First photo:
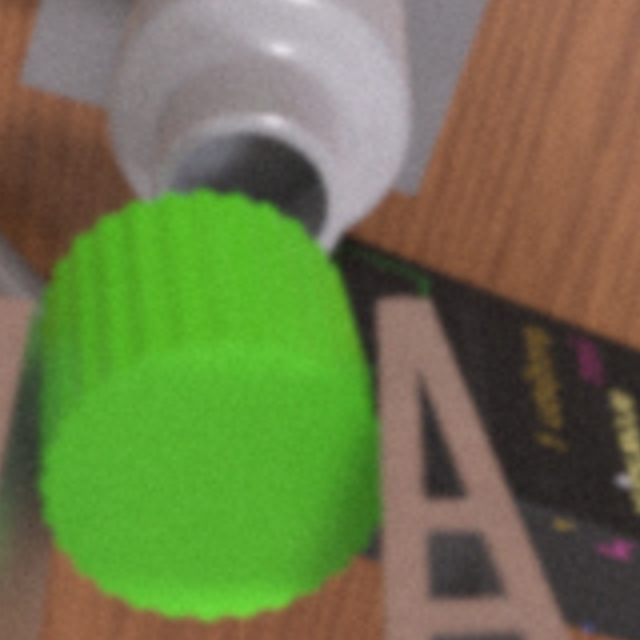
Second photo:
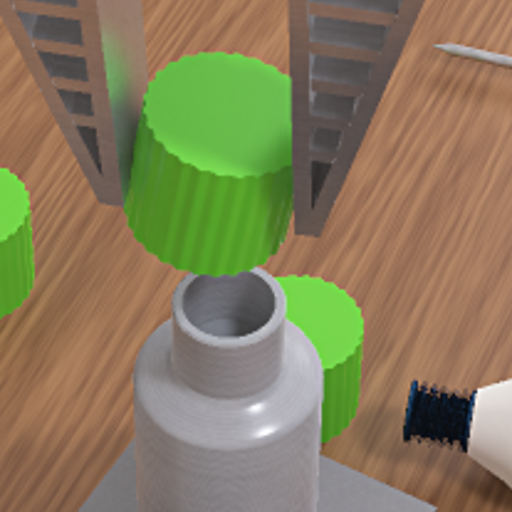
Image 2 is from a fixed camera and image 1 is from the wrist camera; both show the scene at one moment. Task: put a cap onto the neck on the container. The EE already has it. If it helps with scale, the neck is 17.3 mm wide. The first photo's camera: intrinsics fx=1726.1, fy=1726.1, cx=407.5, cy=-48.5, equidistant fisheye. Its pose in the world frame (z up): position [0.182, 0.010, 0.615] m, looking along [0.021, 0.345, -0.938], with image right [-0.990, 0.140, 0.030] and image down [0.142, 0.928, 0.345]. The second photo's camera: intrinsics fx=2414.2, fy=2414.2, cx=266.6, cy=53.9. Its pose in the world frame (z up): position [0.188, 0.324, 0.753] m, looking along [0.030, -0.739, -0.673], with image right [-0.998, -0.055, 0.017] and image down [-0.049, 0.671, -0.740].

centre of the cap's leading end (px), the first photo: [193, 326]
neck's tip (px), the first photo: [248, 204]
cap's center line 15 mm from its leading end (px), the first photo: [210, 437]
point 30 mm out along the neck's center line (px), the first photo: [227, 399]
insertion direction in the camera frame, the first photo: [-0.03, -0.34, 0.94]
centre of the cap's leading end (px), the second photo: [206, 212]
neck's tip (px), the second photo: [228, 302]
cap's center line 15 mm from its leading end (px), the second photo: [222, 142]
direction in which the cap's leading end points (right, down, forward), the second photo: [-0.17, 0.71, 0.69]
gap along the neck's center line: 19 mm
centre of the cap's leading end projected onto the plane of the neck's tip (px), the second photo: [206, 301]
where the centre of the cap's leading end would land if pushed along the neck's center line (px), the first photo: [211, 209]
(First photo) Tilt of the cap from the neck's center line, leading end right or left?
left
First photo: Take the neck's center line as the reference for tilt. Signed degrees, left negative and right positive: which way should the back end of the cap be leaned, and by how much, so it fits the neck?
-9°
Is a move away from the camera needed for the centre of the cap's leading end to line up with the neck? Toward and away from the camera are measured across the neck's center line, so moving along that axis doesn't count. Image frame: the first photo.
no
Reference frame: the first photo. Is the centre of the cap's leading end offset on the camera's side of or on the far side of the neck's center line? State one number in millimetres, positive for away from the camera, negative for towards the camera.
1
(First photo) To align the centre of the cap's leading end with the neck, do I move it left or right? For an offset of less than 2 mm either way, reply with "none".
right
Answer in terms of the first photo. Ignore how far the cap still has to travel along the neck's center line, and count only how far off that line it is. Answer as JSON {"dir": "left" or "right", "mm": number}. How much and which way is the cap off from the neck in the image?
{"dir": "left", "mm": 3}
